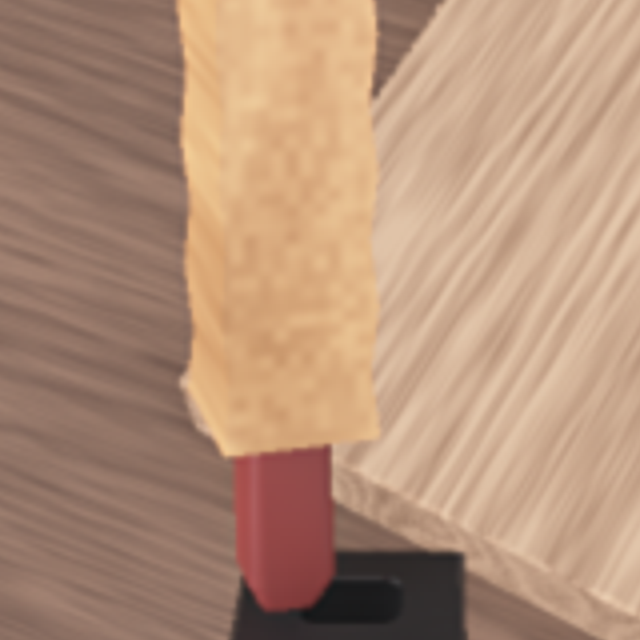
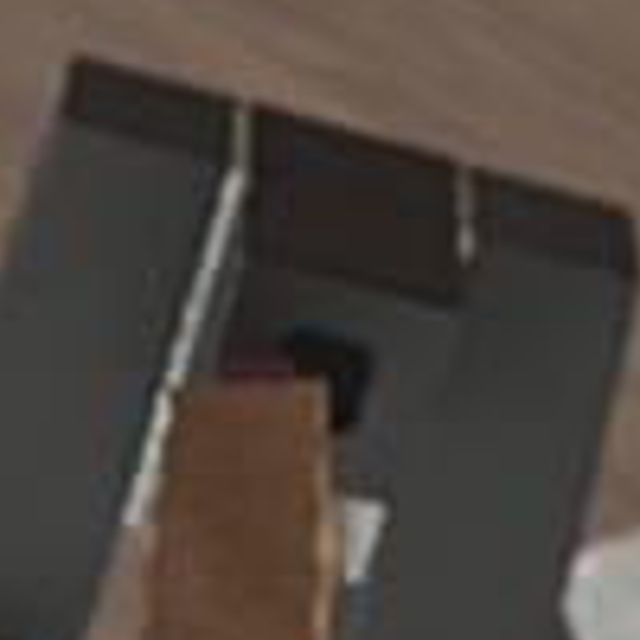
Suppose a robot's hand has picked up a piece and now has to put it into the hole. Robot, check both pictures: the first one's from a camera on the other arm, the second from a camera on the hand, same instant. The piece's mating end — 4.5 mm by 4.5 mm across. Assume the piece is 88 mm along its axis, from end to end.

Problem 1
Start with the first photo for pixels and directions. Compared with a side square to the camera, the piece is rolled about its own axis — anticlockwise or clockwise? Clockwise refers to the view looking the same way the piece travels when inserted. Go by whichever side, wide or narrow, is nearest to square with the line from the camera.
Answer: anticlockwise
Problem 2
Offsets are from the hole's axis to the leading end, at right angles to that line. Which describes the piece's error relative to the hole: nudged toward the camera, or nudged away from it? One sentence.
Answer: It's nudged toward the camera.
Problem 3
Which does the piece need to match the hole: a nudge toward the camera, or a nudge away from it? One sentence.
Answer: It needs a nudge away from the camera.
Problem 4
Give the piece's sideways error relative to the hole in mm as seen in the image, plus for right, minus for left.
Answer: -3.4 mm
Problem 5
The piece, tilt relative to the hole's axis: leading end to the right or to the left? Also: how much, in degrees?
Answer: 0 degrees
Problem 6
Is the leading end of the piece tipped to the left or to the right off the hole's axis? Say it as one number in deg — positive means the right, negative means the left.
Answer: 0
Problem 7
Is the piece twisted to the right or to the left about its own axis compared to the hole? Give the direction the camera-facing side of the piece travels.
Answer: right
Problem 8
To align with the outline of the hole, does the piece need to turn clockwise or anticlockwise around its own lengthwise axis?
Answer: clockwise
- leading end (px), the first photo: (285, 596)
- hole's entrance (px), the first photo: (350, 599)
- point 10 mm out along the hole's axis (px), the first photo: (349, 422)
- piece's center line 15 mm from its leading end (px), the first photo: (280, 326)
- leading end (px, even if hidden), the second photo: (252, 384)
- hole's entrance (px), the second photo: (320, 381)
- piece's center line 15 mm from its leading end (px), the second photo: (244, 511)
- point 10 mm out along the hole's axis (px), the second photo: (318, 463)
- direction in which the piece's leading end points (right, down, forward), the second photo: [0.00, -0.26, 0.97]
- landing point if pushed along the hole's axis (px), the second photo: (253, 379)
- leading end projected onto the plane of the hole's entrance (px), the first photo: (285, 607)
